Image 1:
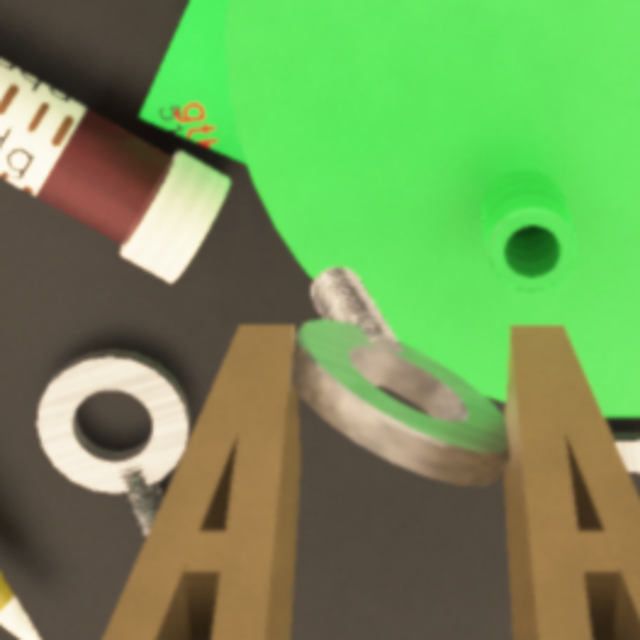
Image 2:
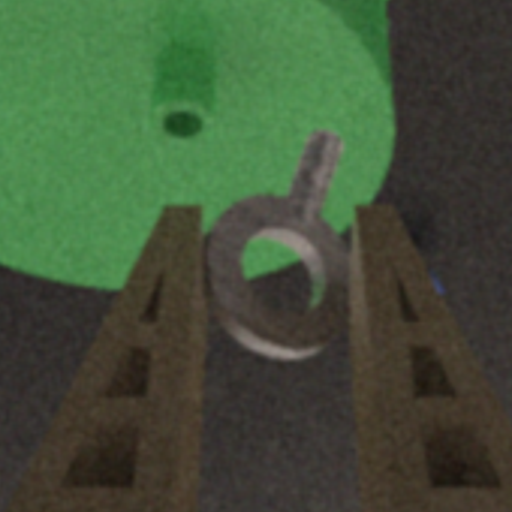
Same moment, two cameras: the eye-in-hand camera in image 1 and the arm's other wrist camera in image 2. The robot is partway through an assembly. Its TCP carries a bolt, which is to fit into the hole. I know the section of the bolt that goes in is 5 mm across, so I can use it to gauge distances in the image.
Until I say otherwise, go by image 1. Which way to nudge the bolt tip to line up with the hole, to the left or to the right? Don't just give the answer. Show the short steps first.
Tip at (335, 288), hole at (532, 251)
Gap along the axis ≈ 4.4 mm
Pushed straight in, it lands at (337, 270)
Its miss has a component of 196.2 px to the left
Scale that way ≈ 10.16 px/mm
Offset = 196.2 / 10.16 = 19.3 mm
So: Right

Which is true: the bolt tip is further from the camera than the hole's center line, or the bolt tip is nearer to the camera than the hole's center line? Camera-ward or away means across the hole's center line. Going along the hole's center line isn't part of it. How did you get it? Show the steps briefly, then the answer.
Image 1: tip at (335, 288), hole at (532, 251)
Image 2: tip at (325, 141), hole at (182, 124)
Let g be the gap along the axis, d the offset away from image 1's camera, and s the offset to the right in image 1
s ≈ -19.3 mm
In image 1 it looks -0.3 mm out along the axis: 0.39 g + 0.91 d + 0.14 s = -0.3
In image 2 it looks 0.8 mm out along the axis: 0.76 g - 0.64 d + 0.11 s = 0.8
Solving: g = 4.5 mm, d = 0.7 mm
So: Further
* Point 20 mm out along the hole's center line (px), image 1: (551, 341)
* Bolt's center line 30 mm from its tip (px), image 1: (427, 445)
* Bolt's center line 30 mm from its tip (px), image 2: (260, 327)
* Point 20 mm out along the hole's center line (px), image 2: (175, 246)
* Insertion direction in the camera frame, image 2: [0.00, -0.85, 0.53]
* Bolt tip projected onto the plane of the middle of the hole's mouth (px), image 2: (325, 115)

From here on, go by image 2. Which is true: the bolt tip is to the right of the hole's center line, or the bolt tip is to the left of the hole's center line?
Right

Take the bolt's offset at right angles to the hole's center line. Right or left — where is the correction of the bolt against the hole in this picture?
Left
